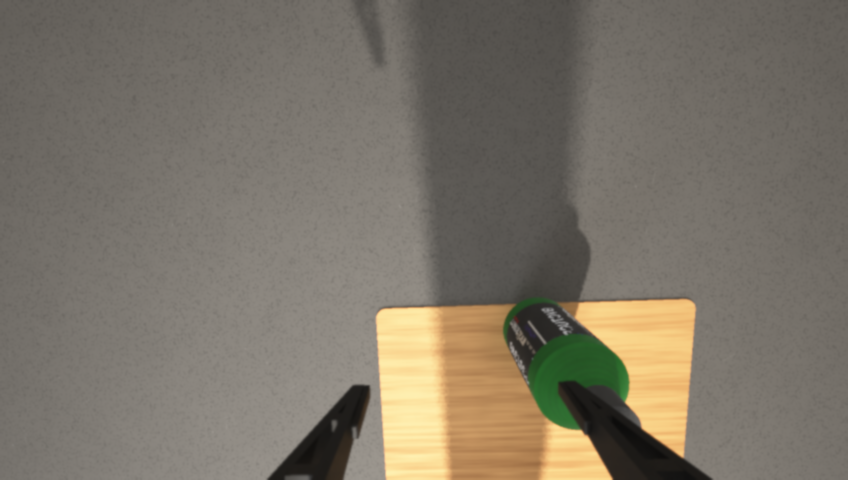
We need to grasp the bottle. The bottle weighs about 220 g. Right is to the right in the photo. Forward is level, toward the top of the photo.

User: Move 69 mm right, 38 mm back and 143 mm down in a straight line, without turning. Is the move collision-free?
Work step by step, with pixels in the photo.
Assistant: Path of the gripper's tip: (463, 388) to (531, 328)
Height above the table: 185 mm to 43 mm
After 109 mm, a finger hits the bottle at (580, 342).
Answer: No
